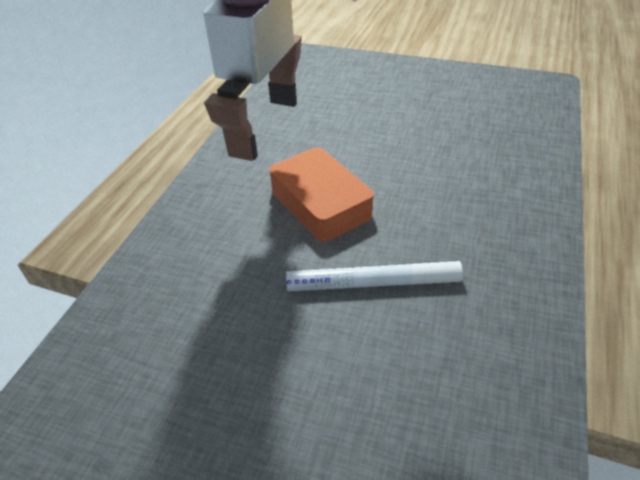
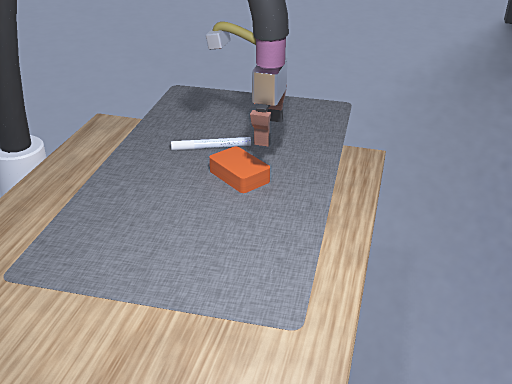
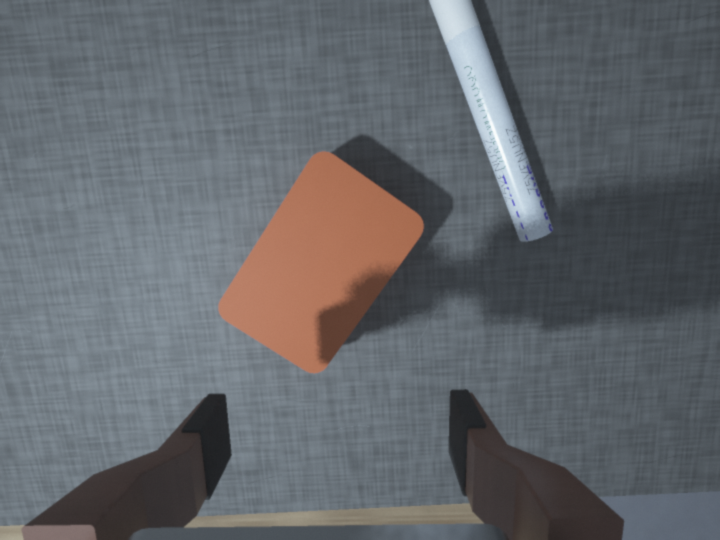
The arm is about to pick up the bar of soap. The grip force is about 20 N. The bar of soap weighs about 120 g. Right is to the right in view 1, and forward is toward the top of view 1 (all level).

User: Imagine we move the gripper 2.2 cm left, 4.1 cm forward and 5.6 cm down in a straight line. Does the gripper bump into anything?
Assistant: No.
